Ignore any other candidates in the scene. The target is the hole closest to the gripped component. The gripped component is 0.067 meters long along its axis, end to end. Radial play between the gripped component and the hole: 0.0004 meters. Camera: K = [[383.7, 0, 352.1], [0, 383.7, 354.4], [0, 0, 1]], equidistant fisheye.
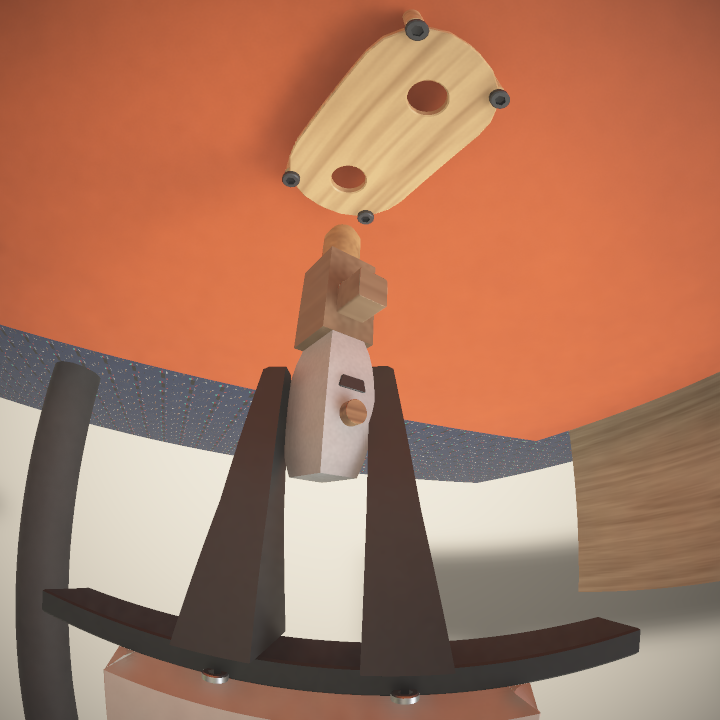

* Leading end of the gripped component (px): [343, 232]
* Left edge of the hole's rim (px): [330, 178]
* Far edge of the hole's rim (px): [347, 193]
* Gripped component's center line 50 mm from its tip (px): [327, 402]
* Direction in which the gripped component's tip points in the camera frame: [0.06, -0.90, 0.44]
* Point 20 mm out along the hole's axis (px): [344, 222]

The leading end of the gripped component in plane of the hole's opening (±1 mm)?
No
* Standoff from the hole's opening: 22 mm
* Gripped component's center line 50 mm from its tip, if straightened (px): [331, 402]
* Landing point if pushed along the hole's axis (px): [347, 184]

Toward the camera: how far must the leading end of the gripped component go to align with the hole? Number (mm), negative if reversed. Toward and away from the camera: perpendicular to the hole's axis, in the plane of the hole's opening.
2

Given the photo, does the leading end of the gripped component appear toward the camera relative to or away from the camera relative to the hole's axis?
Away

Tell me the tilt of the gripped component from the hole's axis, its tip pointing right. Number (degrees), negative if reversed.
1
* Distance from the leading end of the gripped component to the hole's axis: 2 mm
